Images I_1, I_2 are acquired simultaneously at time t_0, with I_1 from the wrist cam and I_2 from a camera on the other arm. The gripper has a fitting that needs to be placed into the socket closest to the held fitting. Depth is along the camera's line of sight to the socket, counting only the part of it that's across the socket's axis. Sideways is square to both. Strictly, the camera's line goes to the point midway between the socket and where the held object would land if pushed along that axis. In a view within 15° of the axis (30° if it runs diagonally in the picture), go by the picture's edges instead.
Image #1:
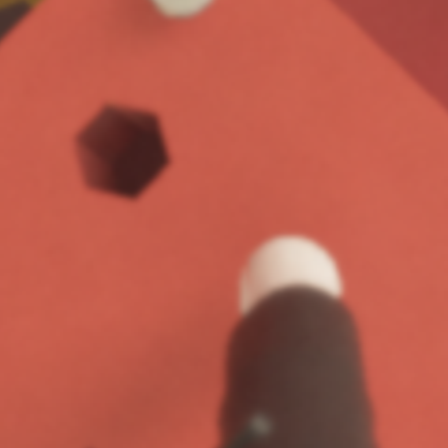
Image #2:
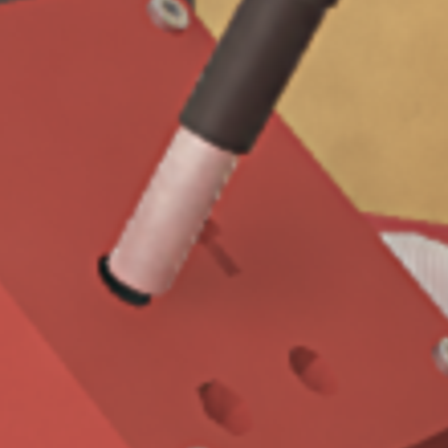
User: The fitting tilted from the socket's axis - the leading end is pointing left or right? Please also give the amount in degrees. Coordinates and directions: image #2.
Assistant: Right, 14.2°
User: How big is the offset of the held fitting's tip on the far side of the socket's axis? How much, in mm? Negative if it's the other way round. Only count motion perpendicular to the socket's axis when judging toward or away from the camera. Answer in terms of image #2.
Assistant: -2
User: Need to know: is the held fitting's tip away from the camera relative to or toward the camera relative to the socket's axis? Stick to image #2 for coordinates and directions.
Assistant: Toward
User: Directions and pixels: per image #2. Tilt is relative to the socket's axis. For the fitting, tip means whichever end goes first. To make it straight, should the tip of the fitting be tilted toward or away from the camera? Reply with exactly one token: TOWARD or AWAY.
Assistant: AWAY
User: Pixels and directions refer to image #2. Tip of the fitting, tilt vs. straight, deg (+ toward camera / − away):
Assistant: 12.5°
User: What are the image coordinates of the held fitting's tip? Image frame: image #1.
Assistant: (289, 284)
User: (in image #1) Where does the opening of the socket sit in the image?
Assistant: (288, 315)
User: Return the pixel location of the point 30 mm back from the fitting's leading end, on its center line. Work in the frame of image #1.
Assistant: (296, 428)
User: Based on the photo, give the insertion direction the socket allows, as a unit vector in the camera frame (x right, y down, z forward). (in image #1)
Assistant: [0.12, 0.09, 0.99]
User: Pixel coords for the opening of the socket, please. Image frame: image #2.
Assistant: (124, 280)
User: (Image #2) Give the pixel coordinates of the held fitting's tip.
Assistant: (136, 278)
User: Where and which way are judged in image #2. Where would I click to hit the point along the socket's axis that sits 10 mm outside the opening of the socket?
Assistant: (192, 208)
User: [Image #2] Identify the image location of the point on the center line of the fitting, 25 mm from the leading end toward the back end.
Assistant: (271, 30)
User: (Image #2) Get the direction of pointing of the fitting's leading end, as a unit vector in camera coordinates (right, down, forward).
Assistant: [-0.43, 0.85, 0.32]
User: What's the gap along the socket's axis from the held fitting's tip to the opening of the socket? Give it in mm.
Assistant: 2 mm
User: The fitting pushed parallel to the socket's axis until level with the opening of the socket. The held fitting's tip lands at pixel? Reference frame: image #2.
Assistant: (123, 292)
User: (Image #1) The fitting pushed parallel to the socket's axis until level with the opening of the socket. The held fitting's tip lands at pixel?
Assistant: (292, 286)
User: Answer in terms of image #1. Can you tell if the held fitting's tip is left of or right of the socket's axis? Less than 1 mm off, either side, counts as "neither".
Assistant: neither
